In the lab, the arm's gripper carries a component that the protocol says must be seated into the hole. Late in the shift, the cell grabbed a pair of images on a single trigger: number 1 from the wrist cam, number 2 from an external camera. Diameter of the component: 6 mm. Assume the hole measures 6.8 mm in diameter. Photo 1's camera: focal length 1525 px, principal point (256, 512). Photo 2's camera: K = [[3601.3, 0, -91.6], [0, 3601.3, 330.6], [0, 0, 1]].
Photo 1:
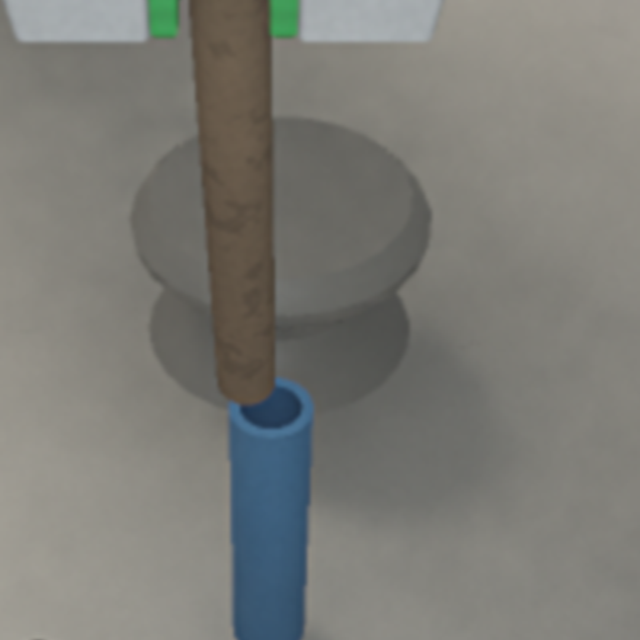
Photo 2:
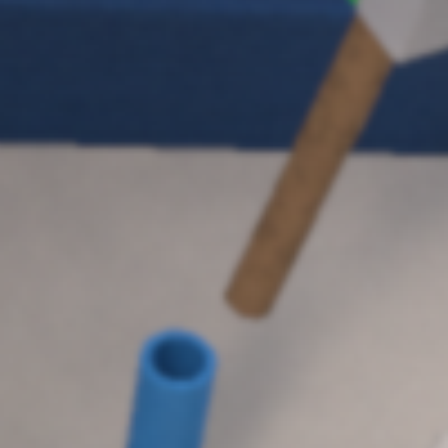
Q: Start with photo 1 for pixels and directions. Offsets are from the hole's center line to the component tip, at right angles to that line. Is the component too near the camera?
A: Yes

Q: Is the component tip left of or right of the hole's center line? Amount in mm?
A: left, 2.6 mm

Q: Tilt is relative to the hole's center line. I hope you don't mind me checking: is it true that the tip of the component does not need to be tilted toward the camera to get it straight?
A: No

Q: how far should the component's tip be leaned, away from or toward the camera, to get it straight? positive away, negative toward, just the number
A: -14°

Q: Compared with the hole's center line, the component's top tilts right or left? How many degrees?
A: left, 1°
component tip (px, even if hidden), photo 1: (246, 384)
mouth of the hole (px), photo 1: (271, 407)
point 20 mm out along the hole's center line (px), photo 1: (272, 265)
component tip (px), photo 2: (245, 305)
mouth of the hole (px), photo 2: (178, 359)
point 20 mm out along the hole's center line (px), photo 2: (196, 250)
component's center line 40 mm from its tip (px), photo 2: (365, 58)
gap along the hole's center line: 9.8 mm
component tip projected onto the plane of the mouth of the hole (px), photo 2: (236, 358)
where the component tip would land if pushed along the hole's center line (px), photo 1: (247, 450)

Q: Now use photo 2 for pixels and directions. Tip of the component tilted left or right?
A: Left

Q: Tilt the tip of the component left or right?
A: Right

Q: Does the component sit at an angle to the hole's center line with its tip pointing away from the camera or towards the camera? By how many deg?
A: towards, 7°
